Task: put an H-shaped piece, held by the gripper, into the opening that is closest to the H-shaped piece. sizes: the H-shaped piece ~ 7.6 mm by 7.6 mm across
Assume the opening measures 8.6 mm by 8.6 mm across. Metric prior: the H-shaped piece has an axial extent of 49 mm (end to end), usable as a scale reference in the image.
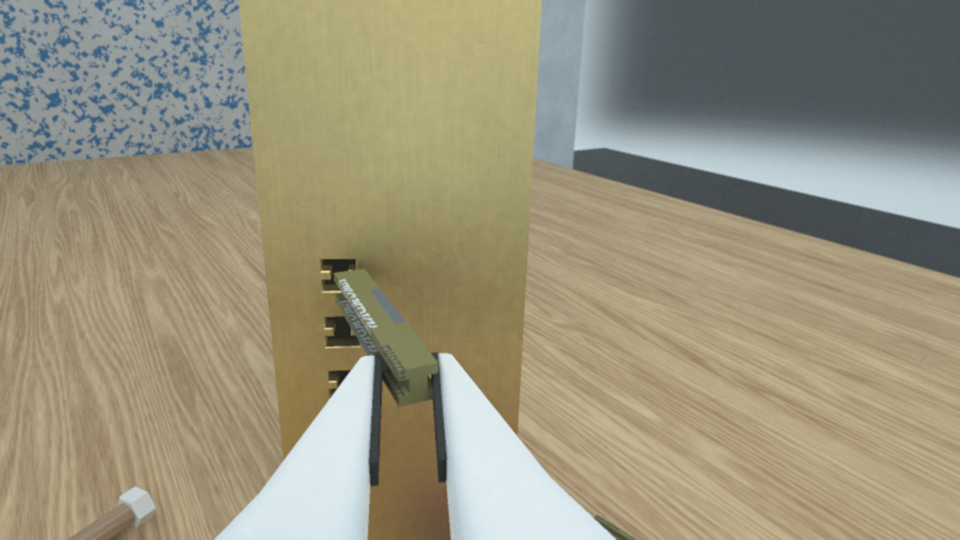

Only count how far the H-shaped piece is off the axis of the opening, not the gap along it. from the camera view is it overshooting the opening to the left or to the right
to the right

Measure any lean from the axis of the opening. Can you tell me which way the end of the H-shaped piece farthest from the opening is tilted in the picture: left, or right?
Right

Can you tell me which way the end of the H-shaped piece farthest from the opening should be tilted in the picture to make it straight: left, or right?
Left

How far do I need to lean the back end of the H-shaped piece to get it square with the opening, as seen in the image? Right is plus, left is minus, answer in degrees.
-18°
